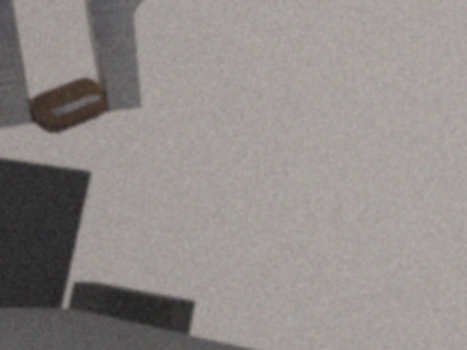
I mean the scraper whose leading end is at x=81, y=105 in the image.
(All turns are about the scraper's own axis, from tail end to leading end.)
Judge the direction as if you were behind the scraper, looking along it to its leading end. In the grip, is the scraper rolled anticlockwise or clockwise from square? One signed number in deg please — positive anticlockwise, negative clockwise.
-15
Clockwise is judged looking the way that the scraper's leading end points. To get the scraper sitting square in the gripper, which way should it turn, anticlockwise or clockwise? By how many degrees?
15 degrees anticlockwise
